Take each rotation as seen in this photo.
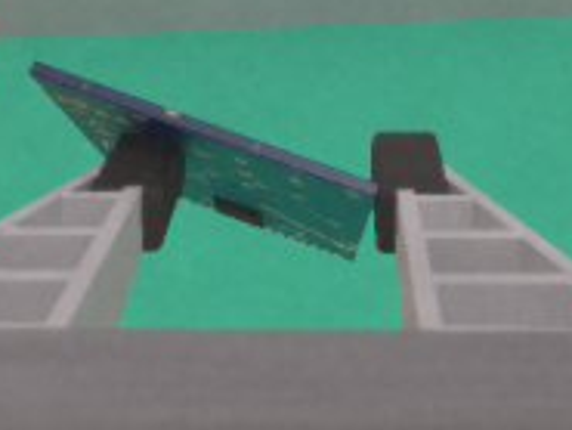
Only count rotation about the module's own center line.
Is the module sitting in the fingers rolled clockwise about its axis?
yes
